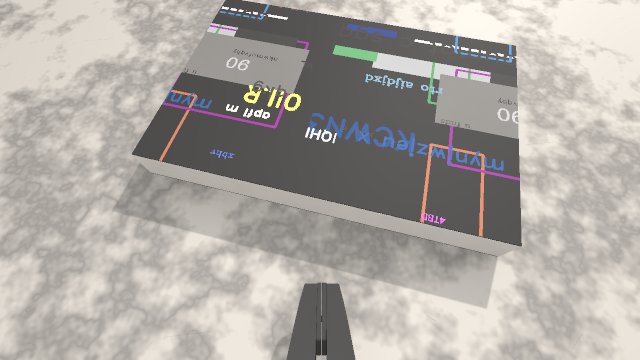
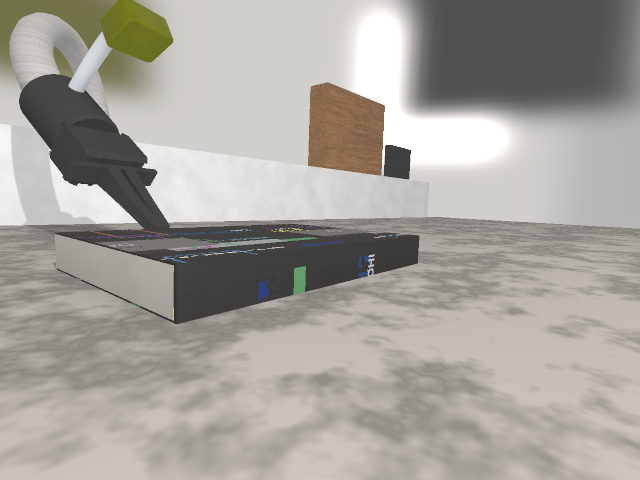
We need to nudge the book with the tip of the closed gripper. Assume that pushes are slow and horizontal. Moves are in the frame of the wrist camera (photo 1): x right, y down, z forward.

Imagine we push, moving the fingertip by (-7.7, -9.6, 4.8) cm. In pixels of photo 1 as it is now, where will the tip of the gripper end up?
(202, 116)

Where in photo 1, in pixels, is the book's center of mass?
(341, 106)

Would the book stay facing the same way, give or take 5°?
No.

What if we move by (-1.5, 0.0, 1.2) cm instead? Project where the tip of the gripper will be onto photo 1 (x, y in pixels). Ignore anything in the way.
(293, 281)

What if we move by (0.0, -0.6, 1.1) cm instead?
(321, 270)

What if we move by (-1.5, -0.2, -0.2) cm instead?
(292, 288)

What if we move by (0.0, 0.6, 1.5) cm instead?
(321, 290)

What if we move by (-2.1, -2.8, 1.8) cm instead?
(284, 228)
